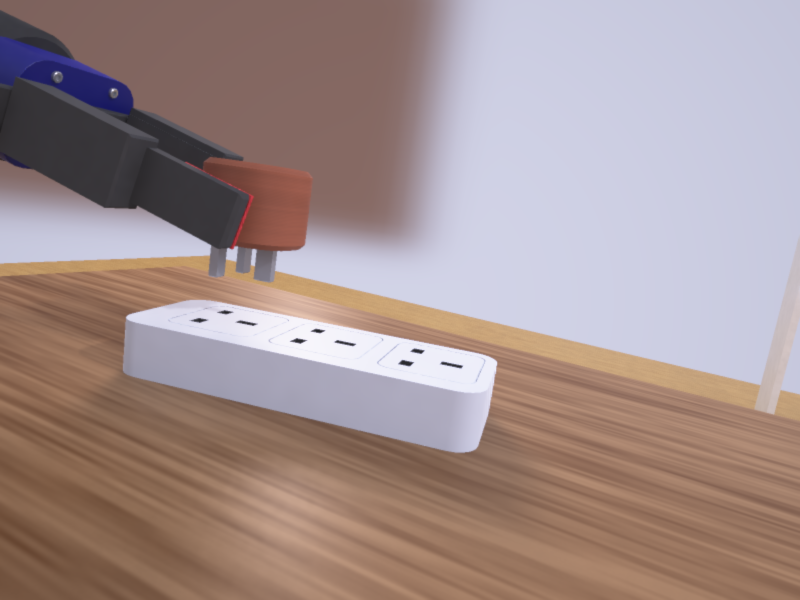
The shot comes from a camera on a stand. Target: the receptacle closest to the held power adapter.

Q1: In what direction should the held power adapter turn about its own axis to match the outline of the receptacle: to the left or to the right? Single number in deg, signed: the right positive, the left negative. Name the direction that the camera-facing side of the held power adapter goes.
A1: +2
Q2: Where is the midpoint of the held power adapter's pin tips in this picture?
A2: (248, 278)
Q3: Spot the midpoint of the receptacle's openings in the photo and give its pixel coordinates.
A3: (231, 320)
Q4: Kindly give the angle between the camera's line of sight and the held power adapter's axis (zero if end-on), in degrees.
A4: 81°
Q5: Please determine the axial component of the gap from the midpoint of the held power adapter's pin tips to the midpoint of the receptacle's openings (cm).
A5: 2.00 cm
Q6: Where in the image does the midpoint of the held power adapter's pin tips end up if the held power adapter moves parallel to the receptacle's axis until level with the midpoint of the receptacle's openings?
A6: (244, 321)
